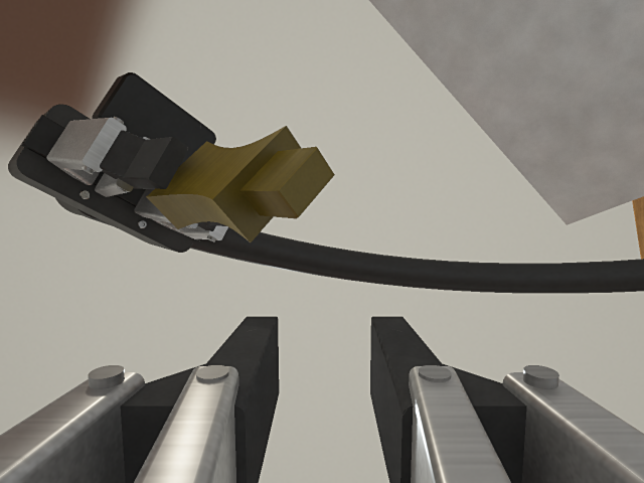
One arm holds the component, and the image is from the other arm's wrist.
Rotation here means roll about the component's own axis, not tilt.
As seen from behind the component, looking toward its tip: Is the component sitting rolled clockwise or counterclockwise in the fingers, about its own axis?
counterclockwise
